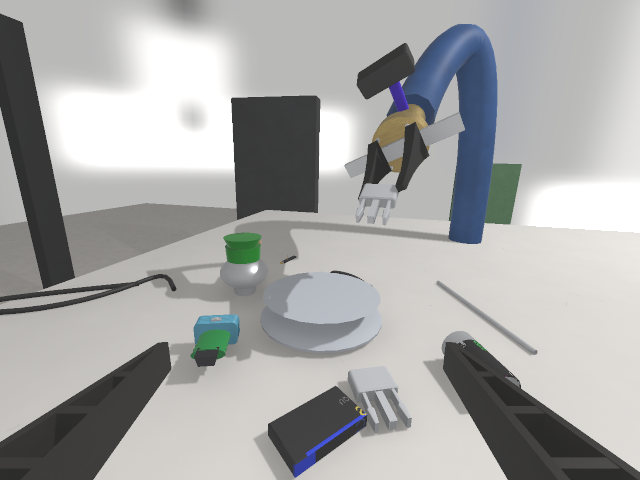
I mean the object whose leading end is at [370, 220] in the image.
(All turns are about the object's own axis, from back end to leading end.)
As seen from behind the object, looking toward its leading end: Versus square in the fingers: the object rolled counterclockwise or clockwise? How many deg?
counterclockwise, 25.2°
